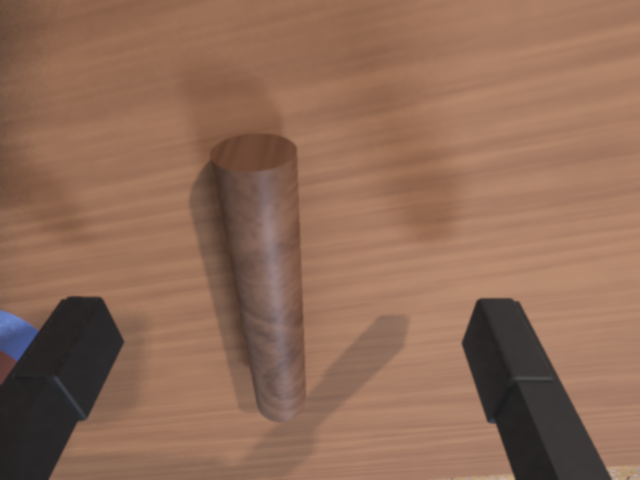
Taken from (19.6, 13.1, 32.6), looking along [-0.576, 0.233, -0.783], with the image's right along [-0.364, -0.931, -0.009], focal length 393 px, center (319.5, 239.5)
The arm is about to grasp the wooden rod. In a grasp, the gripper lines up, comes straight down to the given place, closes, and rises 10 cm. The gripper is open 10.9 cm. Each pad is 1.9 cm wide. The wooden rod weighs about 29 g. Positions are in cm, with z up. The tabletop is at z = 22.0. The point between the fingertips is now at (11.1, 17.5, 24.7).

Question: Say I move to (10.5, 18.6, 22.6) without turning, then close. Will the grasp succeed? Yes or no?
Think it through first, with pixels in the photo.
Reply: Open fingertips: (125, 292) and (422, 294)
Their height above the table: 0.6 cm
Way in: clear.
The fingers overlap it by 1.7 cm from their tips.
Width at the pads: 2.2 cm
Once gripped, the pads press on it head-on.
Weight: about 29 g
Center of mass: (271, 307), 0.1 cm horizontally from the middle of where it's gripped
The pads can hold that.
Answer: Yes
